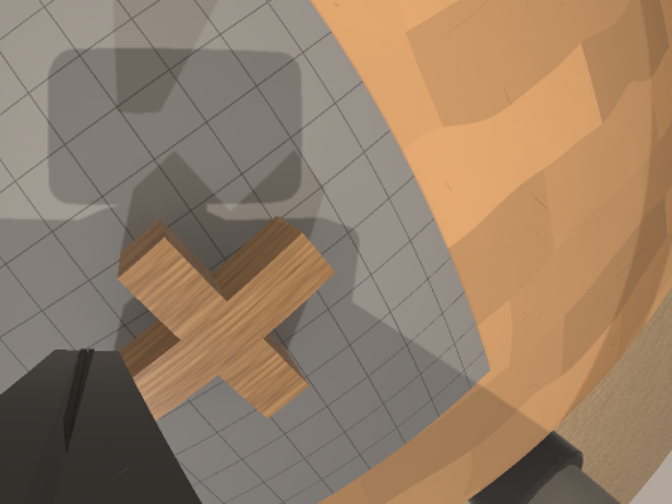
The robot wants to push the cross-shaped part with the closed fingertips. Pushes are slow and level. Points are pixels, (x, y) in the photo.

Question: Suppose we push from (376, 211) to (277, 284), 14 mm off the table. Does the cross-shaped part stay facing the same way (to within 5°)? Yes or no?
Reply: Yes
